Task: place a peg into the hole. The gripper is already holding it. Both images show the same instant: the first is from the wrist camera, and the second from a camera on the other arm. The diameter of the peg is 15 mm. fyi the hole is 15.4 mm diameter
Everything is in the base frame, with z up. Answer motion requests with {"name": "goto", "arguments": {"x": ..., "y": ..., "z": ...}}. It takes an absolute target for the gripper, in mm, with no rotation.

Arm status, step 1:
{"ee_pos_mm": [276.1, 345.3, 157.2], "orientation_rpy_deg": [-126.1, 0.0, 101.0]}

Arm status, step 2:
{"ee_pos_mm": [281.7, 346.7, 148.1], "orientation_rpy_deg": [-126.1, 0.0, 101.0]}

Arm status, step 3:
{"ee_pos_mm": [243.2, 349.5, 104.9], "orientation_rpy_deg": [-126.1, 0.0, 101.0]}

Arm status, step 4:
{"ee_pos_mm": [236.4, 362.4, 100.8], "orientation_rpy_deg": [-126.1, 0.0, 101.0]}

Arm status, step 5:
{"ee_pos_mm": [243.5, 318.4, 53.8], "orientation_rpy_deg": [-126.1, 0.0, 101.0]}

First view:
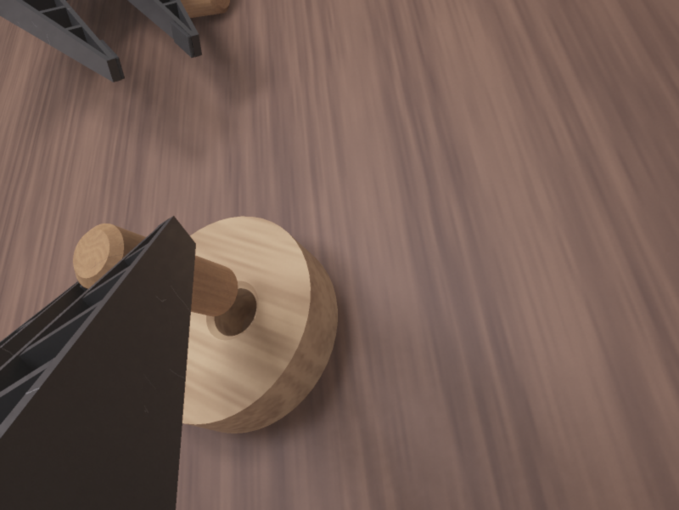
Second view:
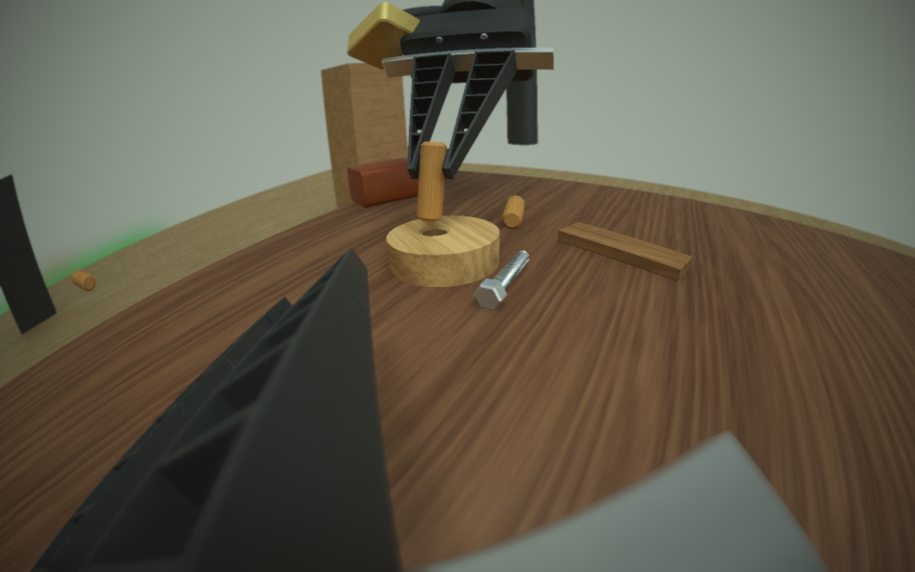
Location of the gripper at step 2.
[281.7, 346.7, 148.1]
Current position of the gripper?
[243.5, 318.4, 53.8]
